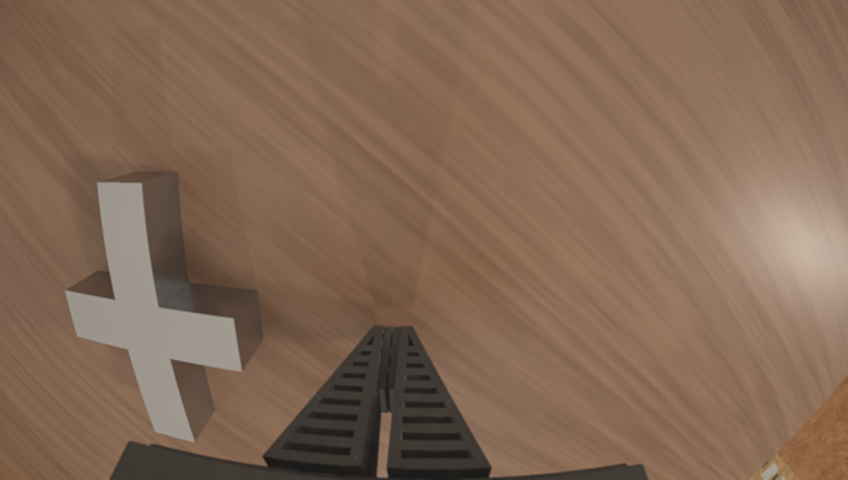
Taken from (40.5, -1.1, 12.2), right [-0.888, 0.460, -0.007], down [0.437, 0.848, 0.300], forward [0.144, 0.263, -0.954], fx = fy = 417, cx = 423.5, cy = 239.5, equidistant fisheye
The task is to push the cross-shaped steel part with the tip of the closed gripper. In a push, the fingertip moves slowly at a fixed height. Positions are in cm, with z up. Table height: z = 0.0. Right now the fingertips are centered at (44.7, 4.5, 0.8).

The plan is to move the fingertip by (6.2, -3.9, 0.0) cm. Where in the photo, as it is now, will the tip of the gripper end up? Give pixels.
(188, 314)

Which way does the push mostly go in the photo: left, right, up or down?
left

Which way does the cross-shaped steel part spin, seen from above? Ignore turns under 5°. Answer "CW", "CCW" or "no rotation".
no rotation
